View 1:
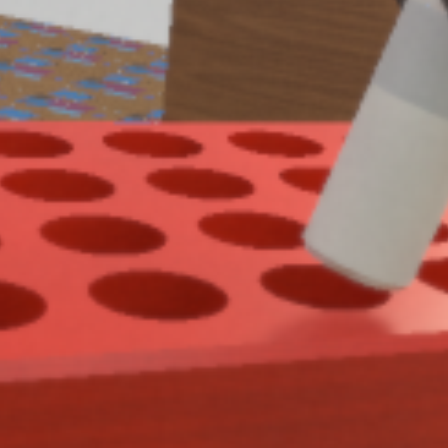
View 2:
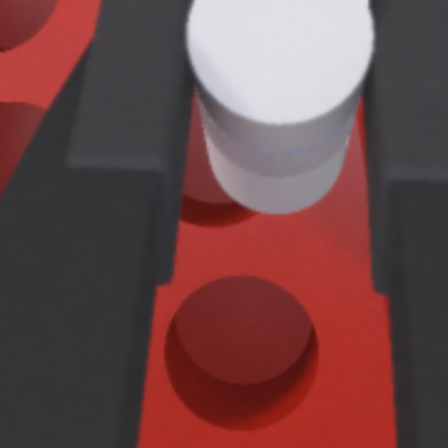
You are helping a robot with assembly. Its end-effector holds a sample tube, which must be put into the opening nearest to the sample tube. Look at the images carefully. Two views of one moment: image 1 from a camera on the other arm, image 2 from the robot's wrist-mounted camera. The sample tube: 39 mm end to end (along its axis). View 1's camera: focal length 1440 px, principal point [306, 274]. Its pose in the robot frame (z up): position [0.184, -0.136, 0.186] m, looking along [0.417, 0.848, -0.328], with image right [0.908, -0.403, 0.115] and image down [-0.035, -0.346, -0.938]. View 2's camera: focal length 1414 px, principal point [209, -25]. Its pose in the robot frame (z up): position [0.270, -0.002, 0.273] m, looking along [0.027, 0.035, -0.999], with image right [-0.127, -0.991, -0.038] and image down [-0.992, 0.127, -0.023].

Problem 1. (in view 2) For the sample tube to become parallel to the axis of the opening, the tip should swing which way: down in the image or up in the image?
Up
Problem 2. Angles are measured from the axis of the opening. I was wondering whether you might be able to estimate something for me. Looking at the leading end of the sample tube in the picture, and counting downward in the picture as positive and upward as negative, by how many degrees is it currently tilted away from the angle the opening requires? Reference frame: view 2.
+18°
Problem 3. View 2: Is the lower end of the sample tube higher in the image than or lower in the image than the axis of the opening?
Higher
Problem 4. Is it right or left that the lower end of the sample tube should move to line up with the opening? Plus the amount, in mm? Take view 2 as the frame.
Left, 6.3 mm
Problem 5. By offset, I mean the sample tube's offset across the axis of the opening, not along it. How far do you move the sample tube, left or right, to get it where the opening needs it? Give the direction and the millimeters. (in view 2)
6.3 mm left
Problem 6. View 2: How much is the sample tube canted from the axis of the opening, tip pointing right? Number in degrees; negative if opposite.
0
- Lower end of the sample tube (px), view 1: [353, 267]
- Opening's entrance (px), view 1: [325, 286]
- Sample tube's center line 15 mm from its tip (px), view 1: [409, 144]
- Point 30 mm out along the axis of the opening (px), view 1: [358, 29]
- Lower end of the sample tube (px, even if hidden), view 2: [276, 148]
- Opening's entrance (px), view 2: [212, 150]
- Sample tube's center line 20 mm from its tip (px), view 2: [277, 98]
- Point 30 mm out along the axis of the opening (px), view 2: [199, 188]
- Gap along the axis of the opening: 4.7 mm
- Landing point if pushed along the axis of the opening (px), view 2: [275, 143]
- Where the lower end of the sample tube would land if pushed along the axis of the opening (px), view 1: [348, 306]
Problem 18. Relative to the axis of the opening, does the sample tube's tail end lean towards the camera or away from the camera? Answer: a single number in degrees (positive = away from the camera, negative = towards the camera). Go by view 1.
6
